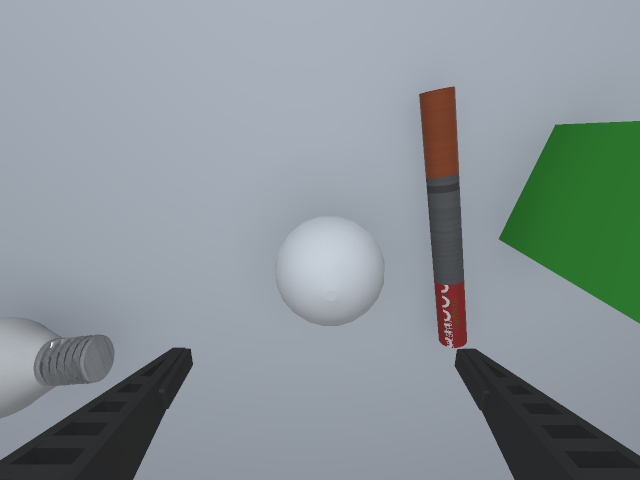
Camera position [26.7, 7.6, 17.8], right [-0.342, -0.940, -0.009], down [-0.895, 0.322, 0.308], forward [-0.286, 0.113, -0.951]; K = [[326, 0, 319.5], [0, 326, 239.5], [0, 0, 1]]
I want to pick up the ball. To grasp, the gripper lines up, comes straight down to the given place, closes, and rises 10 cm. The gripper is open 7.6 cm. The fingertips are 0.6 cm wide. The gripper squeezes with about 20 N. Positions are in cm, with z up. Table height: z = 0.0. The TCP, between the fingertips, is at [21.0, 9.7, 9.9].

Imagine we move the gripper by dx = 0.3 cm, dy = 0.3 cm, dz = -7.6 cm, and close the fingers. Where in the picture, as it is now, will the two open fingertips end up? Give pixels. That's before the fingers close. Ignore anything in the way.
[241, 255] and [391, 255]

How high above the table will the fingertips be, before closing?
2.3 cm

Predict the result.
It's held firmly, and lifts cleanly.
